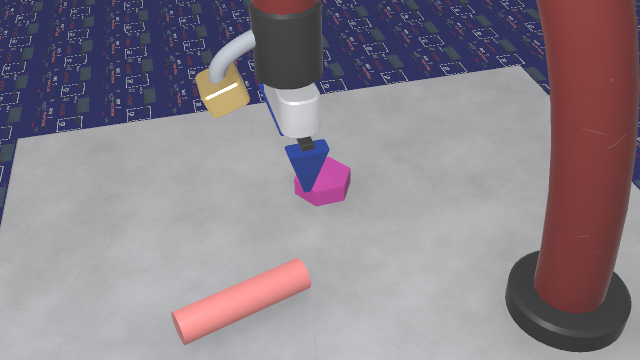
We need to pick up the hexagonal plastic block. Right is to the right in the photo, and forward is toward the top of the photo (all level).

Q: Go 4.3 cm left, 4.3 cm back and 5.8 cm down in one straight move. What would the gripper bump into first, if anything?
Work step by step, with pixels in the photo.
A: Path of the gripper's tip: (294, 161) to (249, 239)
Height above the table: 3.5 cm to -2.2 cm
After 5.2 cm, a finger hits the table at (254, 182).
Answer: The table
